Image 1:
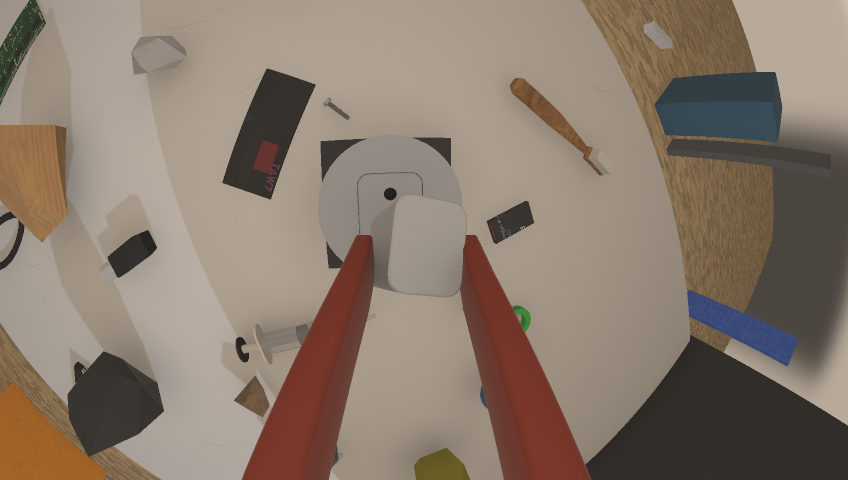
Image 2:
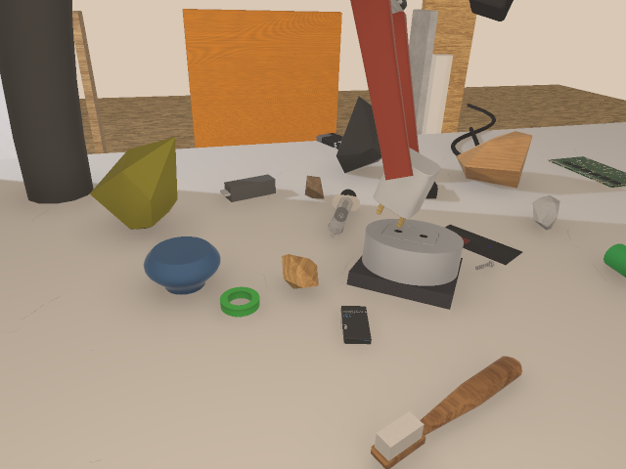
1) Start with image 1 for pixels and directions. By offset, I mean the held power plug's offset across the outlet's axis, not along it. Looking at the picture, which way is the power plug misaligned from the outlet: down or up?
Down

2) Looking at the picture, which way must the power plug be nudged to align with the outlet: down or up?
Up

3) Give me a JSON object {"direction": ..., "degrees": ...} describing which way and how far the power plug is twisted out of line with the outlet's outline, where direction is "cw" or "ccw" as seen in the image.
{"direction": "cw", "degrees": 11.9}

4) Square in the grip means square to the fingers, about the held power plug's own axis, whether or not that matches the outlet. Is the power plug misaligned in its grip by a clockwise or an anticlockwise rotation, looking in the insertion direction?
Clockwise

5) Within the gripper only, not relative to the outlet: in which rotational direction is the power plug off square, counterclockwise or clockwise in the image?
Clockwise

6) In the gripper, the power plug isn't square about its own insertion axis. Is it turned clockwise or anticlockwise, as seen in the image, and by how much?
clockwise, 6.1°

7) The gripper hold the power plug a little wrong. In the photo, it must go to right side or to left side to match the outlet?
Right side

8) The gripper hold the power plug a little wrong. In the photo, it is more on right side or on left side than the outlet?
Left side

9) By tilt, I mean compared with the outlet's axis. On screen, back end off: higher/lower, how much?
Higher, 17.7°

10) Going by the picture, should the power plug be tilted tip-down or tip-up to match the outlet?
tip-up

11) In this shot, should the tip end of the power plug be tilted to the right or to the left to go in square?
It should be tilted to the right.

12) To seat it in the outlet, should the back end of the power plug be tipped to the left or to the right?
left
